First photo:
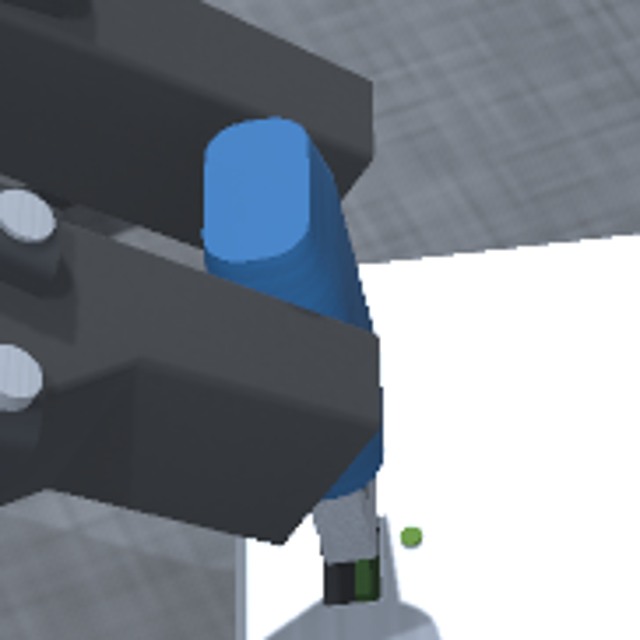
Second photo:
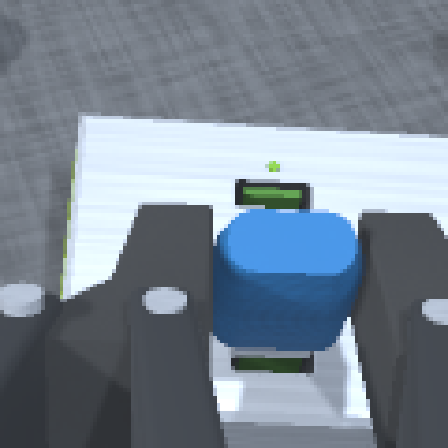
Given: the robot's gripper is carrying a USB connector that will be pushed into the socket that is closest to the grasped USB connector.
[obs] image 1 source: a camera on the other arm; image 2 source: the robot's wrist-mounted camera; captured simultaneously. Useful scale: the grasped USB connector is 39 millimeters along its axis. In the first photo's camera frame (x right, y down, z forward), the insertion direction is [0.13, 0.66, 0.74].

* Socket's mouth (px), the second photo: [273, 356]
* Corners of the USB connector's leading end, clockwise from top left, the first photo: [324, 458], [375, 451], [378, 559], [325, 566]
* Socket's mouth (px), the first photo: [350, 544]
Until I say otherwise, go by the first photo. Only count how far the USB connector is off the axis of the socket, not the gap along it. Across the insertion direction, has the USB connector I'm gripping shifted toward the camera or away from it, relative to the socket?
It has shifted away from the camera.
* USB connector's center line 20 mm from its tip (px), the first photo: [304, 352]
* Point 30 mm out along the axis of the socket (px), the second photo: [300, 277]
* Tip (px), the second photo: [269, 343]
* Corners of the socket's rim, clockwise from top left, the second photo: [232, 339], [313, 343], [314, 374], [232, 370]
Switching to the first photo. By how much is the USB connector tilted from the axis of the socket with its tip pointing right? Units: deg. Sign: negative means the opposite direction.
2
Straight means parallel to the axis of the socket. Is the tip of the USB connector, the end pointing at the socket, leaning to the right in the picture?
Yes
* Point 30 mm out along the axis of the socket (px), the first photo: [296, 320]
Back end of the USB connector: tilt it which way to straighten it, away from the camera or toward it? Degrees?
Toward the camera, 3°
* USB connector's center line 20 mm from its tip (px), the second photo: [279, 297]
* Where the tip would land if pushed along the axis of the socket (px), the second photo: [266, 352]
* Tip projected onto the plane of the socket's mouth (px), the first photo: [357, 534]
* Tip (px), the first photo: [351, 508]
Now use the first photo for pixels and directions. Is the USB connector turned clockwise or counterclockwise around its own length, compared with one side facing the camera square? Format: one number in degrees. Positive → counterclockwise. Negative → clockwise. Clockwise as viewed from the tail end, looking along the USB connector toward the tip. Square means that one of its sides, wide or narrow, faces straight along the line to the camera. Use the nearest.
-12
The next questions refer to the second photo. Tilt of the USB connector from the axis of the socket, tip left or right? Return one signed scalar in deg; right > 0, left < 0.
2
